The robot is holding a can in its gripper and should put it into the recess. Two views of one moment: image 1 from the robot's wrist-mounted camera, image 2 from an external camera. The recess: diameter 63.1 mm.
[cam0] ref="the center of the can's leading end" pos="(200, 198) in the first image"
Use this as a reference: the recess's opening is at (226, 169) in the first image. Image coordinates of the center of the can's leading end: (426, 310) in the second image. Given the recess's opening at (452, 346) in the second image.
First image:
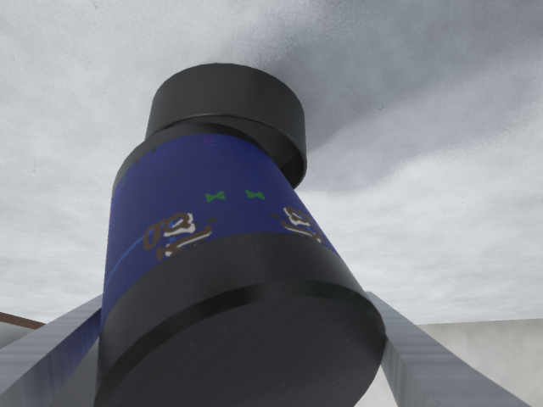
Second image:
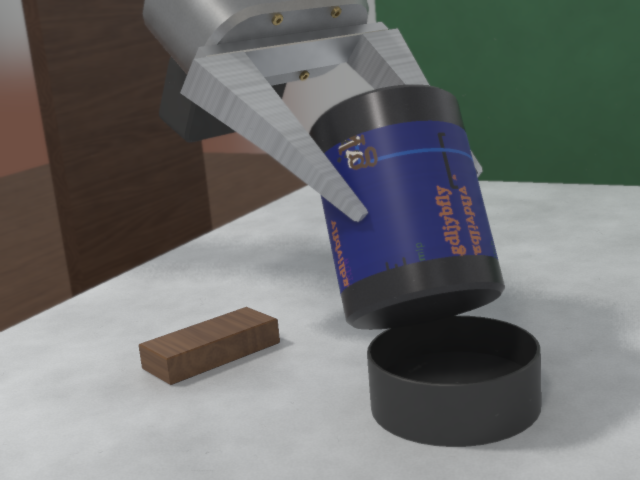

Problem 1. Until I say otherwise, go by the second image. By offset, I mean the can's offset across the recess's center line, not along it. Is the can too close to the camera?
Yes.

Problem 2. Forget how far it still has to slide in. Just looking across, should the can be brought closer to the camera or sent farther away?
farther away

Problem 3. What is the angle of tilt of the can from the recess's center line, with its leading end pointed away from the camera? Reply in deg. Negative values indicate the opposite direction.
-31.1

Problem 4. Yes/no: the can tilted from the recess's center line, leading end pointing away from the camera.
No
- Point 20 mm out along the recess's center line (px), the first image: (223, 213)
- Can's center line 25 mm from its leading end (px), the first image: (211, 238)
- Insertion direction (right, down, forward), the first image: [0.00, -0.88, 0.48]
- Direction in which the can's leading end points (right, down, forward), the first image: [-0.30, -0.52, 0.80]
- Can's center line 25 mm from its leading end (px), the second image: (411, 247)
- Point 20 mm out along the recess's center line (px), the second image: (450, 297)
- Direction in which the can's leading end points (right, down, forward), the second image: [0.19, 0.94, -0.27]
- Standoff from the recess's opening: 16.5 mm
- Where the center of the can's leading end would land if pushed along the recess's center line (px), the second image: (428, 351)
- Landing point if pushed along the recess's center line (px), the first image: (204, 162)
